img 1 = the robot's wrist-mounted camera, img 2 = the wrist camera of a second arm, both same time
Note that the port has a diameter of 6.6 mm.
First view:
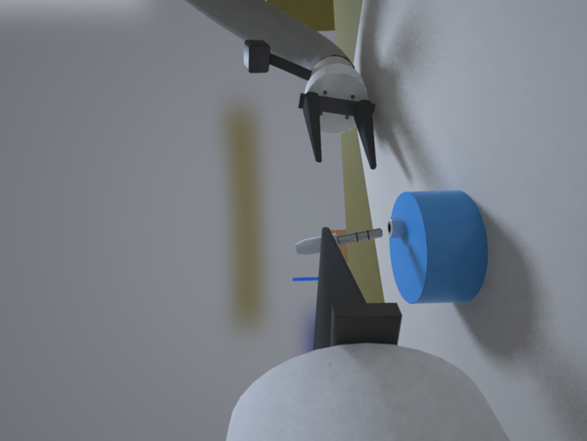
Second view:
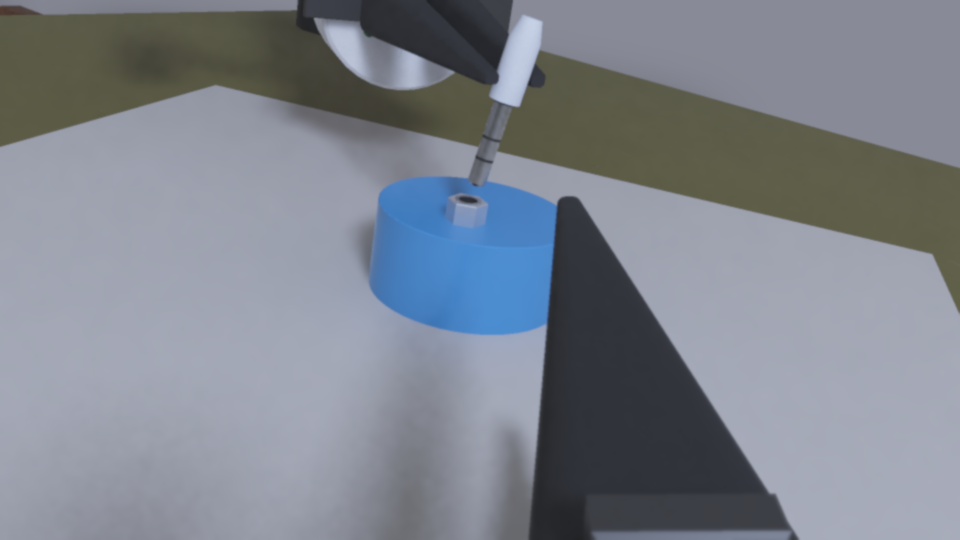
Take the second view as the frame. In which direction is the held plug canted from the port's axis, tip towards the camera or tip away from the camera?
Towards
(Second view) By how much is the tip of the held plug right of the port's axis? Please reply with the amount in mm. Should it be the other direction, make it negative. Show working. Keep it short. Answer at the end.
Tip at x=475, y=184, port at x=468, y=200
Gap along the axis ≈ 5.1 mm
Pushed straight in, it lands at x=473, y=198
Its miss has a component of 5.0 px right
Scale that way ≈ 2.93 px/mm
Offset = 5.0 / 2.93 = 1.7 mm
So: 1.7
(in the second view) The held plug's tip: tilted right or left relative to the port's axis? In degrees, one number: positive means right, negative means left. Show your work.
Tip at x=475, y=184
50 mm back along its center line: x=524, y=41
If it were straight, that would be at x=499, y=37
The difference has a component of 25.3 px right
At about 3.11 px/mm, that's 25.3 / 3.11 = 8.1 mm
Its back end leans asin(8.1 / 50) = 9° that way, so its tip points left
So: -9
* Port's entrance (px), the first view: x=389, y=227
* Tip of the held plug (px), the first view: x=382, y=232
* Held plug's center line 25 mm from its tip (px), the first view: x=344, y=239
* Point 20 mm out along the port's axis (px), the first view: x=359, y=228
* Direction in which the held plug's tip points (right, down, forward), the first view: [0.98, -0.20, -0.08]
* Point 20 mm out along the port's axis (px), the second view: x=477, y=143
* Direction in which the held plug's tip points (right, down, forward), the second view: [-0.32, 0.90, 0.31]
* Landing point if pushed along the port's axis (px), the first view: x=389, y=232
